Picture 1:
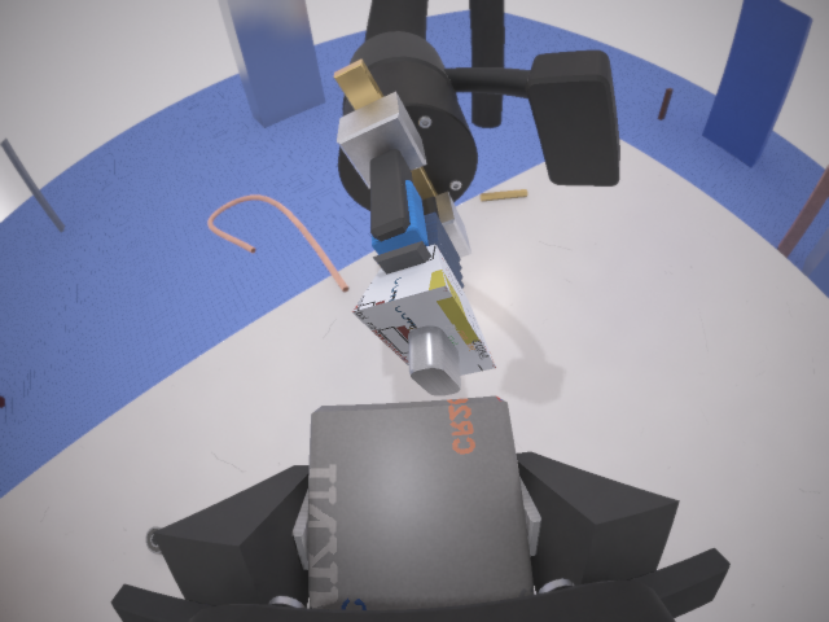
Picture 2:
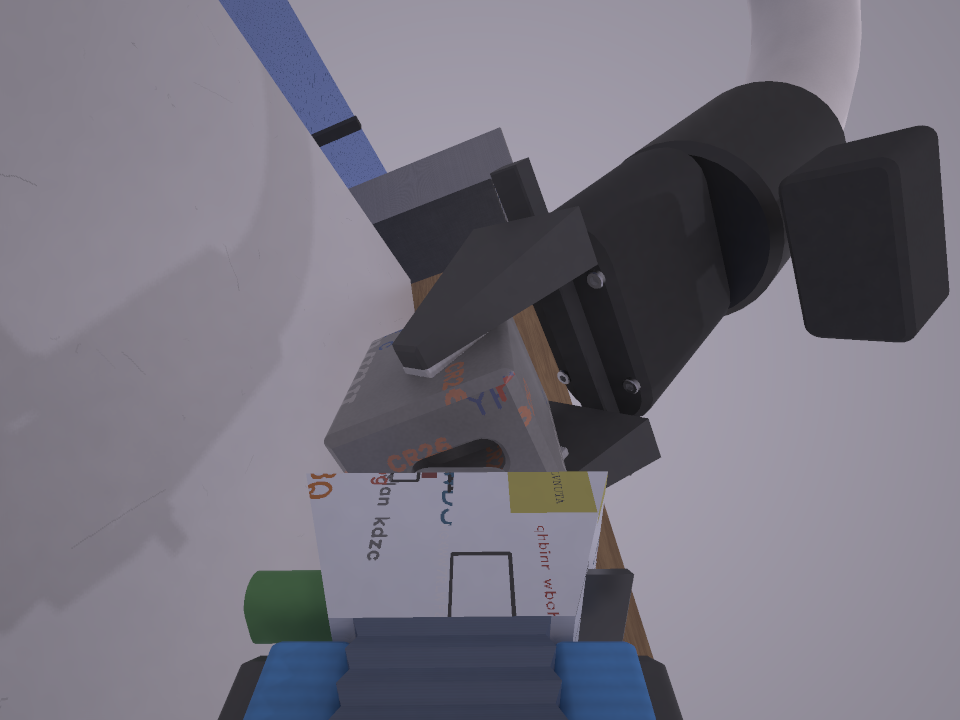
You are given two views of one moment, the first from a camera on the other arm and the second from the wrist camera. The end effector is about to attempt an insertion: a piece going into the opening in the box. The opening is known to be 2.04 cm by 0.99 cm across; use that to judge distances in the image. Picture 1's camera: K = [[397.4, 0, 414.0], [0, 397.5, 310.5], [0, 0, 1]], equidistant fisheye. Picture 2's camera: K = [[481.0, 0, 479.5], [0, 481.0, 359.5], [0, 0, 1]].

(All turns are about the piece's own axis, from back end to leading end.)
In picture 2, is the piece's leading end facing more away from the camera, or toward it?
Away

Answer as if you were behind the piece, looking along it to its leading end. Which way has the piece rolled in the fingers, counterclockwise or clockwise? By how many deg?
0 degrees
